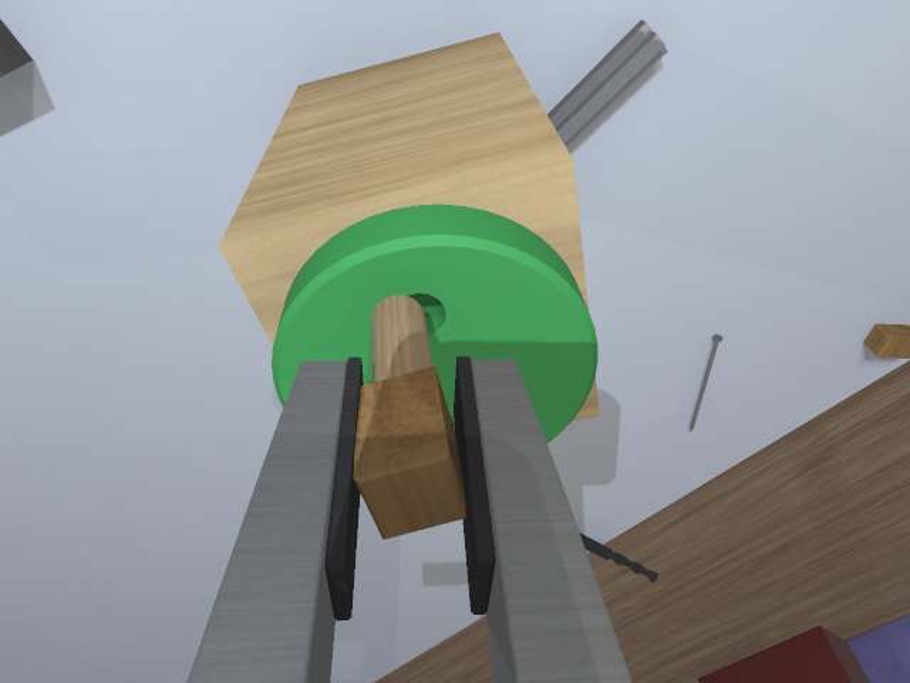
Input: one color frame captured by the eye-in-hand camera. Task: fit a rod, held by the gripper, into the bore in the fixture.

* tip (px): (398, 318)
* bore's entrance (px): (419, 315)
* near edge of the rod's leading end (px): (397, 295)
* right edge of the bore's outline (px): (445, 315)
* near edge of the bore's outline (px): (419, 293)
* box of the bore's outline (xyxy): [393, 293, 445, 335]
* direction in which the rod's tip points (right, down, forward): [-0.13, -0.54, 0.83]
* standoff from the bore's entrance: 3 mm
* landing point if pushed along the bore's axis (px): (398, 309)
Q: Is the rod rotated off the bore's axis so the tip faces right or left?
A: left
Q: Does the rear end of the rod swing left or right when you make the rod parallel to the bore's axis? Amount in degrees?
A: 3° left
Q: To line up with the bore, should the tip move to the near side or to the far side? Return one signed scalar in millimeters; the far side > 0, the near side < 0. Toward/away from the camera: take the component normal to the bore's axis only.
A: 2
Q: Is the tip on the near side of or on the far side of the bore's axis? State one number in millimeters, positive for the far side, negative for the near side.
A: -2
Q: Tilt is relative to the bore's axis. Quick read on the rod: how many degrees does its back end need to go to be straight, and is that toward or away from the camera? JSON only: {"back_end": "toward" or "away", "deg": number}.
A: {"back_end": "away", "deg": 6}
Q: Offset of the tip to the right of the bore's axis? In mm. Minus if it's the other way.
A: -4
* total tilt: 7°
